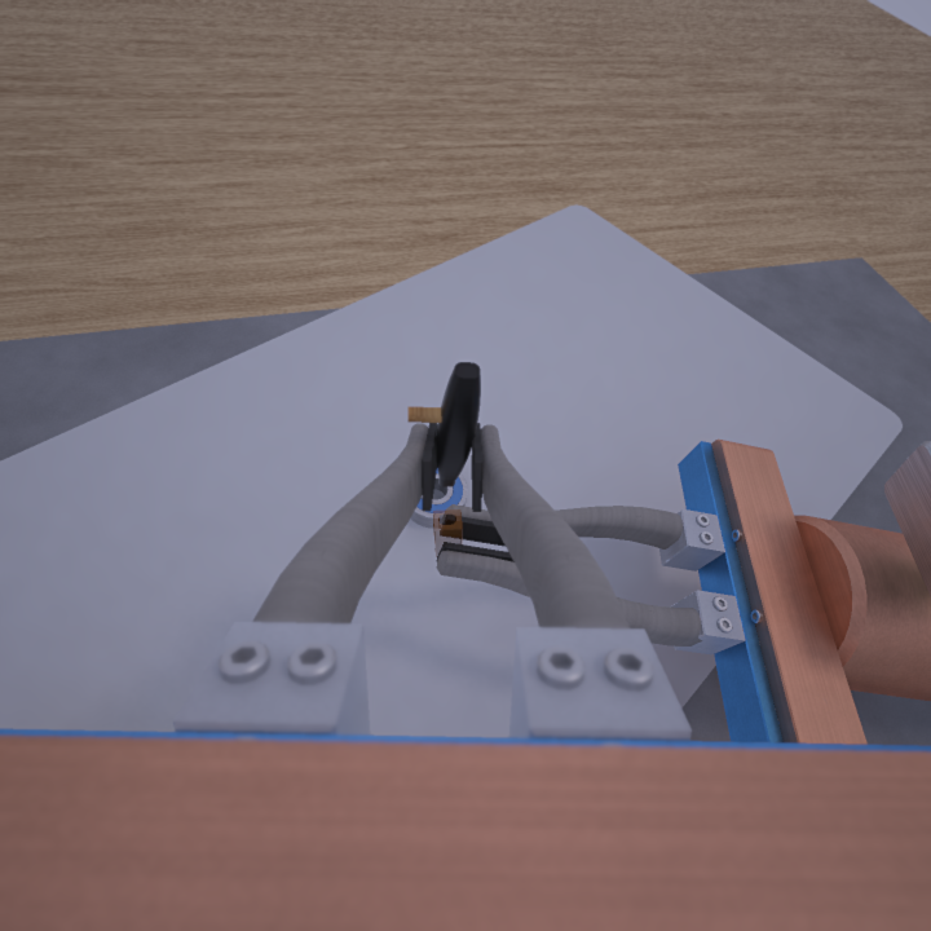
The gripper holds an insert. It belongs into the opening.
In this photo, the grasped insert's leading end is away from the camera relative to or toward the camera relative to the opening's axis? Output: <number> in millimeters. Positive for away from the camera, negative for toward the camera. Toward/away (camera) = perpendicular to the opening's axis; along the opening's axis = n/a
3.7
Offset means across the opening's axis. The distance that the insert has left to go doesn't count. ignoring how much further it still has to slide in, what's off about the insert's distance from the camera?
it's too far
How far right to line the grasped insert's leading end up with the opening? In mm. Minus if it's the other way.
-0.1
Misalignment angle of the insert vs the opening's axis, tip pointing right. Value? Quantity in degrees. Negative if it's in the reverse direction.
-6
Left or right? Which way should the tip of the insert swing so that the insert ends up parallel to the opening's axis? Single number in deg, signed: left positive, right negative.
-6
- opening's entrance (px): (447, 519)
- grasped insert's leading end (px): (446, 482)
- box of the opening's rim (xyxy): [438, 513, 456, 524]
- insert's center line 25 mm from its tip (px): (454, 438)
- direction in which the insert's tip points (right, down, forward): [-0.12, 0.54, 0.83]
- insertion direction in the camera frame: [-0.01, 0.54, 0.84]
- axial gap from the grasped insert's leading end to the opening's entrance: 19.4 mm
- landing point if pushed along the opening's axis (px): (447, 510)
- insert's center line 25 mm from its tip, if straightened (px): (445, 438)
